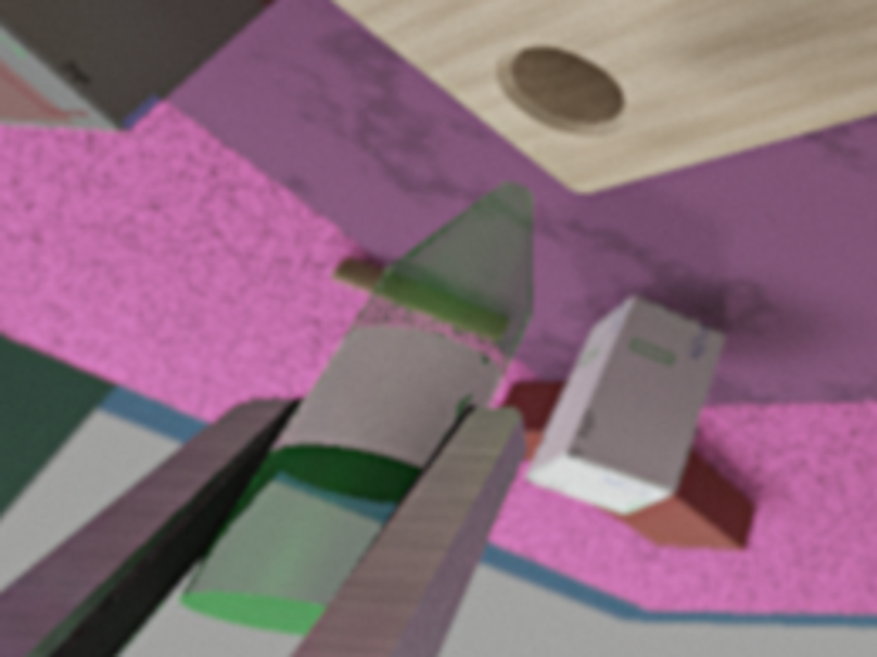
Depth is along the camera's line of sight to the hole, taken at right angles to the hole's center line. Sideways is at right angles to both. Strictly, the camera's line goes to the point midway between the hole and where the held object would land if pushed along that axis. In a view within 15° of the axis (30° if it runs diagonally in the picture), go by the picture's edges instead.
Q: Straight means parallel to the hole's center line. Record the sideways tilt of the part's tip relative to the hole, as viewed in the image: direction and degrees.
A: Left, 3°

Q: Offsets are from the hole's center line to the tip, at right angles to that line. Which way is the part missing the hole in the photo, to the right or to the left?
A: It's missing it to the right.

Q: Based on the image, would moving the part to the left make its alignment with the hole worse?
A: No

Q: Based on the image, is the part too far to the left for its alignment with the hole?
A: No

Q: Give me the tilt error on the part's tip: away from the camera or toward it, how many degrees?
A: Away from the camera, 3°

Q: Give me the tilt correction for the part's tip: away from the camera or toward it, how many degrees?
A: Toward the camera, 3°
